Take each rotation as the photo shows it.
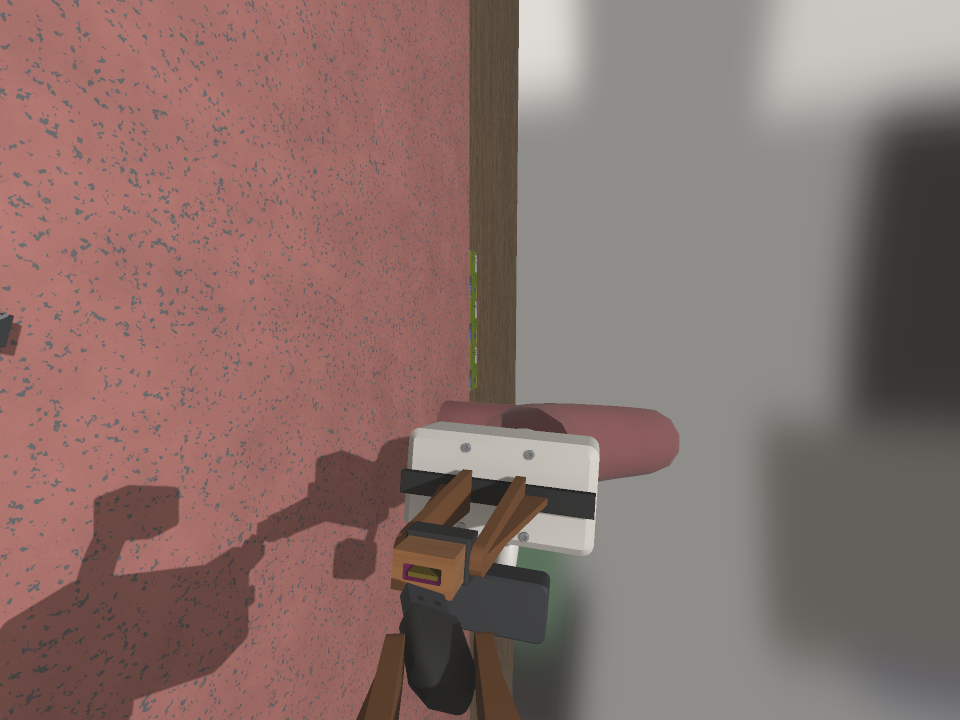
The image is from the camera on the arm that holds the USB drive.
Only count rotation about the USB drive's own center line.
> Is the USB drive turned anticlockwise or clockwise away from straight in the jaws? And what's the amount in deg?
clockwise, 27°
